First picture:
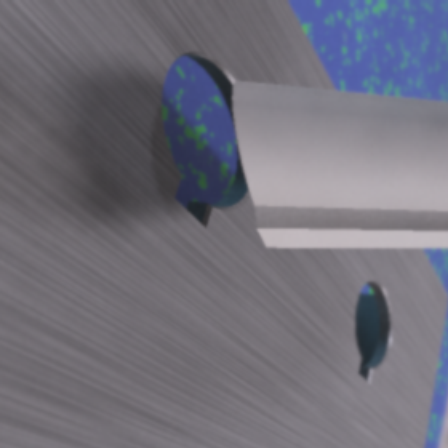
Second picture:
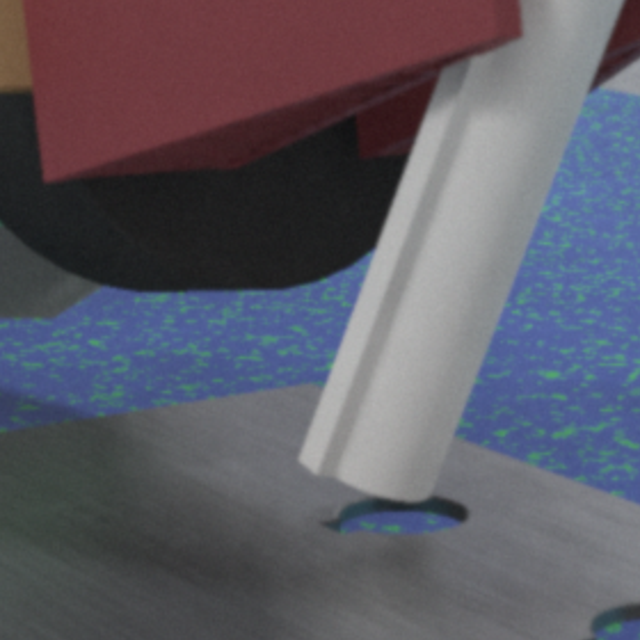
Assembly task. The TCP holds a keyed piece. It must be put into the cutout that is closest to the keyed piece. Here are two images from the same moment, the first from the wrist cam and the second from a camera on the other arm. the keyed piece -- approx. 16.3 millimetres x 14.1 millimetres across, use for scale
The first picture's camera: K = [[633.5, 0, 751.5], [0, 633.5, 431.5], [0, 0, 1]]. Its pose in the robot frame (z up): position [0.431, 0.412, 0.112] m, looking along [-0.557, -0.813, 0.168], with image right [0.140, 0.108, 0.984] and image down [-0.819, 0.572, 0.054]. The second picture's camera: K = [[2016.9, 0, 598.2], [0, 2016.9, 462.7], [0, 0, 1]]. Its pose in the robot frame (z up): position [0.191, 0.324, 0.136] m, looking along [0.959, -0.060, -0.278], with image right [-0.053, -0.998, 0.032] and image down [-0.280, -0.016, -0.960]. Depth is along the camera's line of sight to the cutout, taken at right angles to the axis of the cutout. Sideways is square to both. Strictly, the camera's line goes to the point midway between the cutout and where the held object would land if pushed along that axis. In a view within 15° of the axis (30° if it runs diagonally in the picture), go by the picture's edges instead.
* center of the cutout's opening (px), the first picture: (216, 134)
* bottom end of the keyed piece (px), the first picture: (254, 157)
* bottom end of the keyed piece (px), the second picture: (371, 472)
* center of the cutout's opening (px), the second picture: (402, 513)
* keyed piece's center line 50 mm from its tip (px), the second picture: (531, 54)
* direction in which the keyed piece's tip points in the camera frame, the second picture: [-0.37, 0.89, 0.26]
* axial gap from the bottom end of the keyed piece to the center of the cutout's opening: 5.0 mm
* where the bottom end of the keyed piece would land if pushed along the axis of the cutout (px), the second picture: (371, 515)
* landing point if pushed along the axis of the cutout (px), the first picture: (199, 151)

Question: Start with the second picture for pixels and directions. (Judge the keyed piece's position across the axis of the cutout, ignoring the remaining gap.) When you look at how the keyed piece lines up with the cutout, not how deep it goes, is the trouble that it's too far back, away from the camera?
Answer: No

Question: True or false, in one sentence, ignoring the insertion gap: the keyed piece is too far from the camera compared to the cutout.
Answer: False, it is not too far from the camera.

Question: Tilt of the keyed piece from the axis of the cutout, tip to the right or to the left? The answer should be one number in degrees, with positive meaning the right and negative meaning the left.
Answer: -20

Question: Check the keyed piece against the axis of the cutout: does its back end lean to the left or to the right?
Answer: right

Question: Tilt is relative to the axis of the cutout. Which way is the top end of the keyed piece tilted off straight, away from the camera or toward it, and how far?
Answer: Toward the camera, 2 degrees

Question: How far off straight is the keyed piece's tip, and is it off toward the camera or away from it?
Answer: 2°, away from the camera

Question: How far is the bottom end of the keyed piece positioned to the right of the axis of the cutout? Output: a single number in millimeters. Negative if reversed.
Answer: -3.5

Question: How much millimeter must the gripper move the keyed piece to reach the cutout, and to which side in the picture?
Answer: 3.5 mm to the right
